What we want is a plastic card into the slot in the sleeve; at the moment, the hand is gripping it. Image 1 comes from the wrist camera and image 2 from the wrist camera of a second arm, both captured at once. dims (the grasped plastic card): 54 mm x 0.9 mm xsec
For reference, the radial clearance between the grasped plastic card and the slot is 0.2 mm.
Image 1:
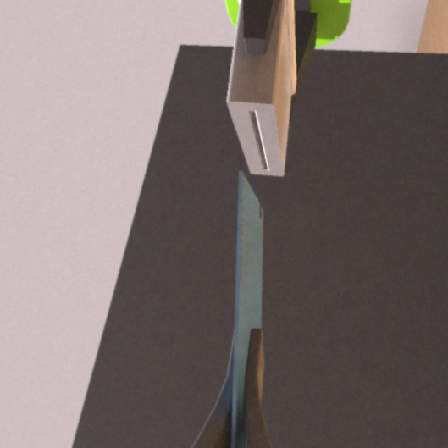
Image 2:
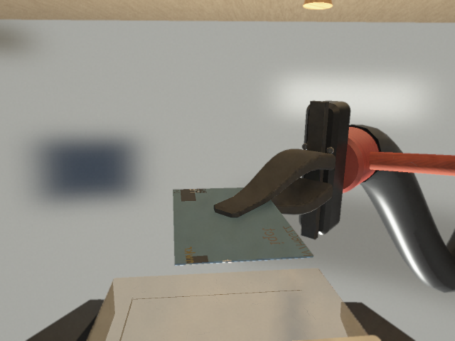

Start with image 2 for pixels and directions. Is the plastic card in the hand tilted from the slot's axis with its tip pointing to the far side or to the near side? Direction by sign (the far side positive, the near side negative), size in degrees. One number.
5
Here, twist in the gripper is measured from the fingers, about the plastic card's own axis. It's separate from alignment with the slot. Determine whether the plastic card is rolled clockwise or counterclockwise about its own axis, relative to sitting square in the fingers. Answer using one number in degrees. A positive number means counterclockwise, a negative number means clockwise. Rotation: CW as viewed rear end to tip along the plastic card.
1
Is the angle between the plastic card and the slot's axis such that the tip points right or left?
Right
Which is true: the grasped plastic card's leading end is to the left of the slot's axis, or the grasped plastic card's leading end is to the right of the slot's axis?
Right
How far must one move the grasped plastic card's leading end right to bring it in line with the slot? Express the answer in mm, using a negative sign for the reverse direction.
-11.8
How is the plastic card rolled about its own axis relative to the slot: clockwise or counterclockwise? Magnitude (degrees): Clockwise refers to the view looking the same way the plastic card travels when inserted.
1° counterclockwise
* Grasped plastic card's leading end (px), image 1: x=253, y=193
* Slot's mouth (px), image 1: x=260, y=145
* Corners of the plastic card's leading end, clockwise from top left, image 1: x=239, y=172, x=243, y=172, x=262, y=208, x=260, y=208
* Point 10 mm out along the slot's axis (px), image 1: x=257, y=174
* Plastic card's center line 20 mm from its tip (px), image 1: x=251, y=259
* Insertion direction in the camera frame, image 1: [0.08, -0.96, 0.26]
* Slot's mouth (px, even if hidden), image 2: x=219, y=291
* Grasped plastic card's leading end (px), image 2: x=246, y=260
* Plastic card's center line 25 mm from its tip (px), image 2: x=234, y=232
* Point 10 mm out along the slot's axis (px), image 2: x=217, y=276
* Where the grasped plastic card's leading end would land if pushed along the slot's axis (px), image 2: x=255, y=287
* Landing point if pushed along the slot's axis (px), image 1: x=259, y=132
